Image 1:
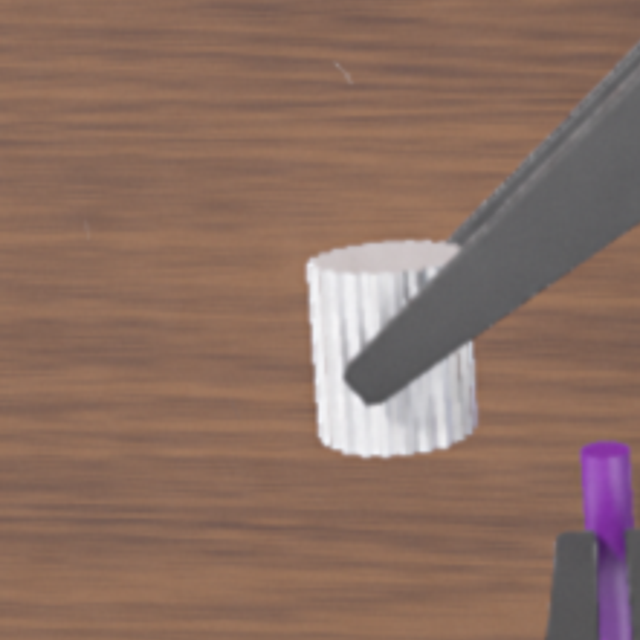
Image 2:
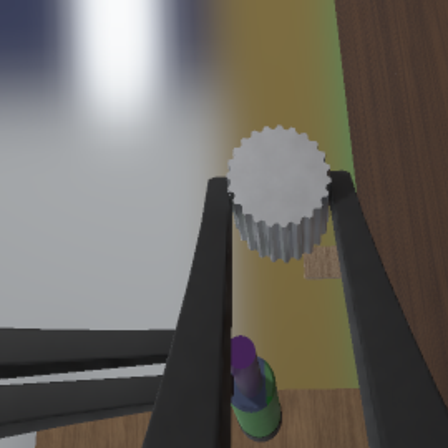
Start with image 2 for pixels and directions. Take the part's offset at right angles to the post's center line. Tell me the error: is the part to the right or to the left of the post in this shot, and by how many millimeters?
To the right, 9.1 millimeters
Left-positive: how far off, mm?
-9.1 mm
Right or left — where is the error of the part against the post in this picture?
Right
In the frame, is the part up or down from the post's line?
It's up from the line in the frame.
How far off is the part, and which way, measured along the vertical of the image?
25.0 mm toward the top
